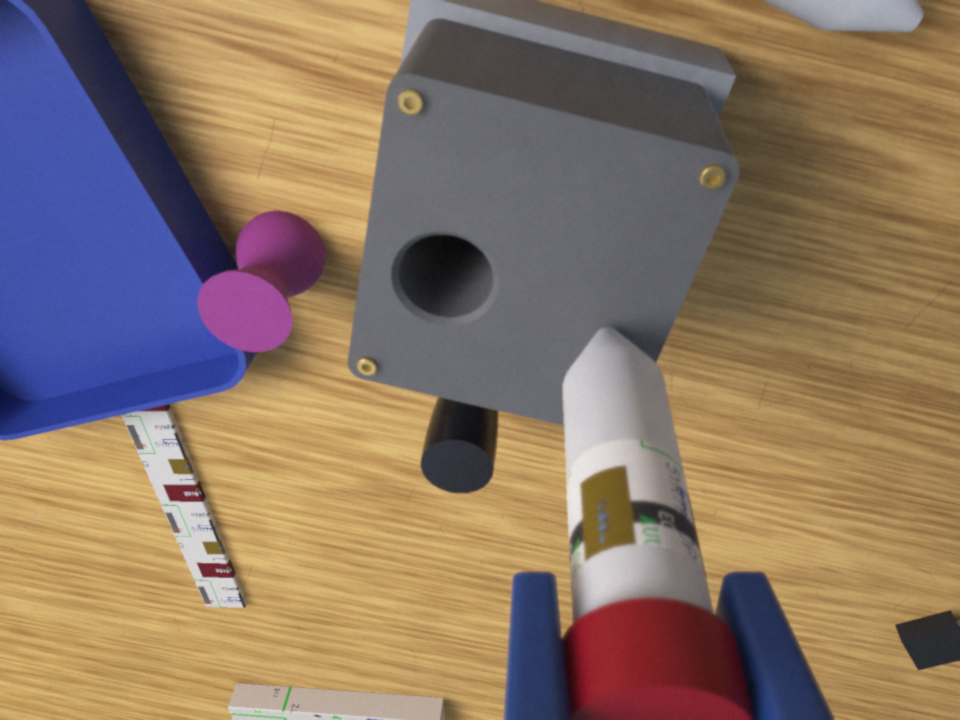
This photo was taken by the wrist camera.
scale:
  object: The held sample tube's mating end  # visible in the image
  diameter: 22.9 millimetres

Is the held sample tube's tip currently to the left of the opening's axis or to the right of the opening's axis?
Right
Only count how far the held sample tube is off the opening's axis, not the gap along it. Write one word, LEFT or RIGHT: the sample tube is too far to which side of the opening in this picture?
RIGHT
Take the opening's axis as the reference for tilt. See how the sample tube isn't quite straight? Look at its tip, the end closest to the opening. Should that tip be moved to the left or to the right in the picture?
Right
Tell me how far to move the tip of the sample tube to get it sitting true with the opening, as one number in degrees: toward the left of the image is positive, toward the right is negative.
-2°
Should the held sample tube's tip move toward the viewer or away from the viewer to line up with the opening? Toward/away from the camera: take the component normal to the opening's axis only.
Toward
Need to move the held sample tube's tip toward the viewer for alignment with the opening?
Yes
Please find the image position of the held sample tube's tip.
x=606, y=336
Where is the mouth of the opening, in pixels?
x=444, y=280
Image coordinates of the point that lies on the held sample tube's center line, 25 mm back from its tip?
x=614, y=400
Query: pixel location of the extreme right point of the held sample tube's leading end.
x=618, y=337
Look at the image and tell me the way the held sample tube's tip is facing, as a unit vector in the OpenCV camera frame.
[0.06, -0.59, 0.80]
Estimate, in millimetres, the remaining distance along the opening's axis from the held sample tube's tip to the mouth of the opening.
1.4 mm
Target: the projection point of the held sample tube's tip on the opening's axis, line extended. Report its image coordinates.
x=444, y=283
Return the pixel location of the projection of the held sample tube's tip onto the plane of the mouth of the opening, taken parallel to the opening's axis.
x=606, y=333
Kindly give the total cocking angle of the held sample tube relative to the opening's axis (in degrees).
2 degrees
